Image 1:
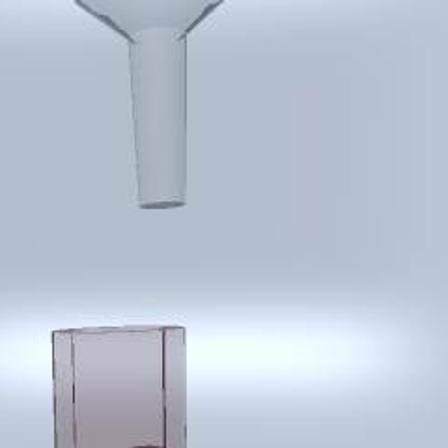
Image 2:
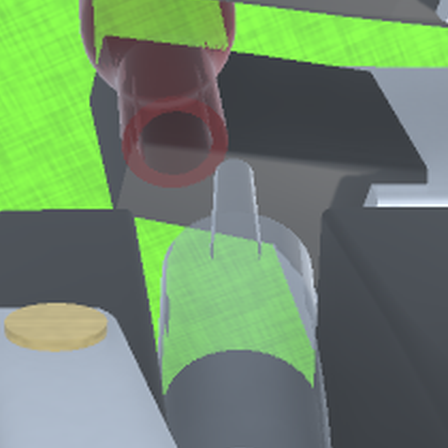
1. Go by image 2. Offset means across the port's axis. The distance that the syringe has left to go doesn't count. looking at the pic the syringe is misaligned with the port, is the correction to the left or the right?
to the left
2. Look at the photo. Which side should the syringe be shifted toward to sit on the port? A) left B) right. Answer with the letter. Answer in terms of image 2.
A
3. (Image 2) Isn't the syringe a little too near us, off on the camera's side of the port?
Yes
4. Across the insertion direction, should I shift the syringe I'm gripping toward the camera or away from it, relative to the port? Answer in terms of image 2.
I should shift it away from the camera.
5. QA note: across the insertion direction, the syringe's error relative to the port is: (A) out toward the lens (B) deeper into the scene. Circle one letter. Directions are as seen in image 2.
A
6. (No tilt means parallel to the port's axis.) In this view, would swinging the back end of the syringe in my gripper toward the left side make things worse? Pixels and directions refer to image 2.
Yes
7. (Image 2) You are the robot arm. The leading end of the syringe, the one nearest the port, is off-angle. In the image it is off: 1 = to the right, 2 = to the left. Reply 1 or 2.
1
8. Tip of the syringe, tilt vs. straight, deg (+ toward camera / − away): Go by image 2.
-2°
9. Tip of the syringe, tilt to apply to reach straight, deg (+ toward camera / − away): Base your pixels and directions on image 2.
2°
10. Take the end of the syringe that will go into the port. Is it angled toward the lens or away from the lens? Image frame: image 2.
Away from the lens
